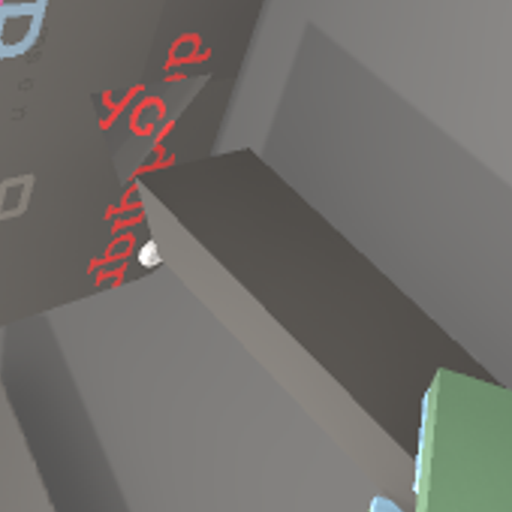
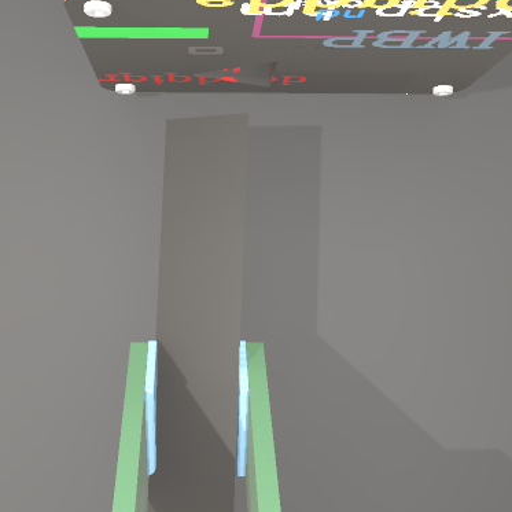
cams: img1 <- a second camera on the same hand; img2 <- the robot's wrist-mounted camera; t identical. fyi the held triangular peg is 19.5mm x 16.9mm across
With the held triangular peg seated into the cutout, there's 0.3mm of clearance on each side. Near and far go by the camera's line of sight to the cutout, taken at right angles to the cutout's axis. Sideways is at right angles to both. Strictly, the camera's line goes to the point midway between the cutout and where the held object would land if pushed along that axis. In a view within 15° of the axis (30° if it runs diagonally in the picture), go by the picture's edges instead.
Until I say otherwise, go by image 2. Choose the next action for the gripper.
Tilt the held triangular peg's tail end 2 deg right, pivoting on its tip. Shift the held triangular peg 5.7 mm right. Then guide it straight in.

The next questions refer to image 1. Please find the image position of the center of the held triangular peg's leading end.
x=181, y=193

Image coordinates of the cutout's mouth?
x=143, y=119

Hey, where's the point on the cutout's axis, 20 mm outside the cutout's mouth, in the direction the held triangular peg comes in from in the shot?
x=237, y=203

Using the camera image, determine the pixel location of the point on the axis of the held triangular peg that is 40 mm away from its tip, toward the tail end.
x=381, y=392

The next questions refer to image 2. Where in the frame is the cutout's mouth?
x=245, y=74

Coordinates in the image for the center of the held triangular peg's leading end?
x=219, y=122

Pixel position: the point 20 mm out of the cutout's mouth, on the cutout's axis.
x=246, y=167

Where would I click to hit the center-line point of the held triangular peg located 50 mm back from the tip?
x=209, y=360

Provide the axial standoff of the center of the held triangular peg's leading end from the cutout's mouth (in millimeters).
10.2 mm

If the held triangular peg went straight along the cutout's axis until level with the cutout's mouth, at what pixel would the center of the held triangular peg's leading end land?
x=219, y=75

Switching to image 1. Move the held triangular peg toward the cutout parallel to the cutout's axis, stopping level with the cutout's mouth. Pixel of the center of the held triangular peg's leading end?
x=136, y=151
